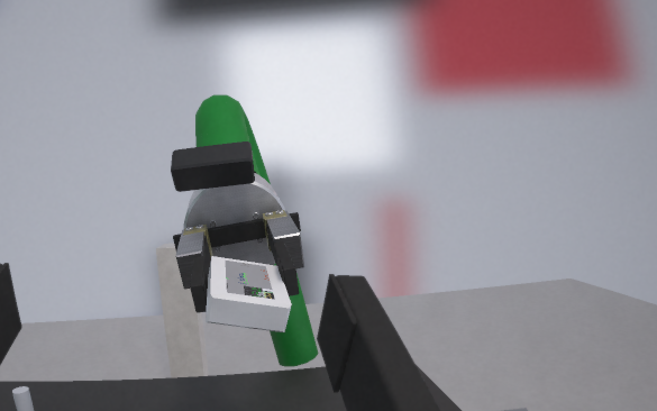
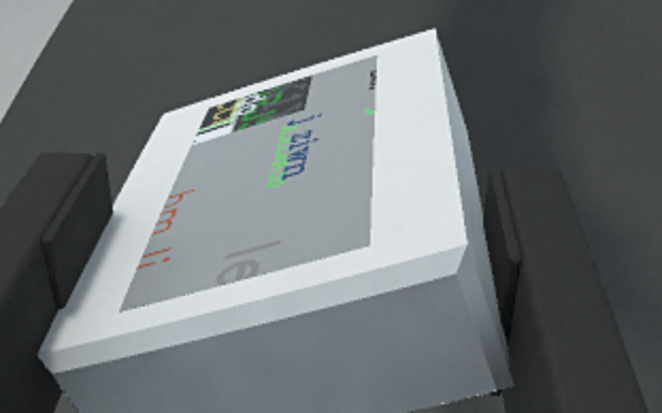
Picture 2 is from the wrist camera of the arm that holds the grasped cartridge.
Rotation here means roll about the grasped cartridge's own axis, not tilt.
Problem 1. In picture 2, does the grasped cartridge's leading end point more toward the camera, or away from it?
away

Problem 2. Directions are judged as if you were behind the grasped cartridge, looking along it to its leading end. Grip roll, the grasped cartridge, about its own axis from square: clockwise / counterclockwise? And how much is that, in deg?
20° counterclockwise
